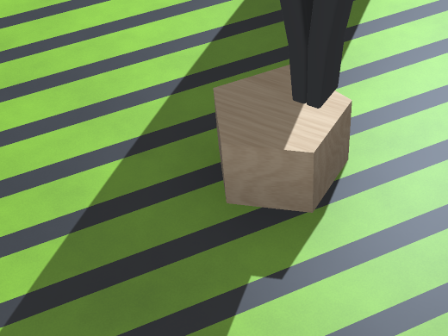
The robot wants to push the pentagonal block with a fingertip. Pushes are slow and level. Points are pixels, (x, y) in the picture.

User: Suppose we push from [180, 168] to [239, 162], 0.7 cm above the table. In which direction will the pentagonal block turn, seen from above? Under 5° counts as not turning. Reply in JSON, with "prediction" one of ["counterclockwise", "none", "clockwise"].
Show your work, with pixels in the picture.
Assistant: In the picture, it goes mostly right.
The center of mass is at [278, 138]. Projected to the push's height, it's at [278, 157].
The push's line passes through the center of mass.
Pushing right, through the center of mass, slides it with almost no turn.
Answer: {"prediction": "none"}
